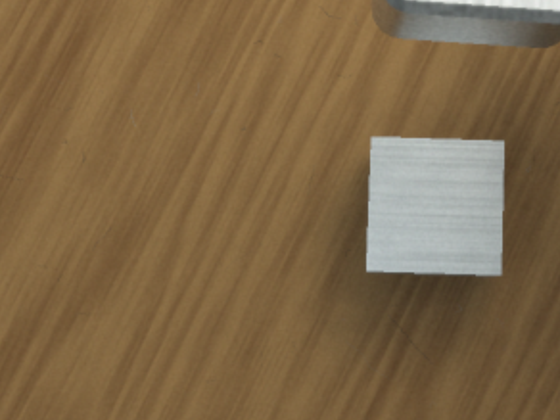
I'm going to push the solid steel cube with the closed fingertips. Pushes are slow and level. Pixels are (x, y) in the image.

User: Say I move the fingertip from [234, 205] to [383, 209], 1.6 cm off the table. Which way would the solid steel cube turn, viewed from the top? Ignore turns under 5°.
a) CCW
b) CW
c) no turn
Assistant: c
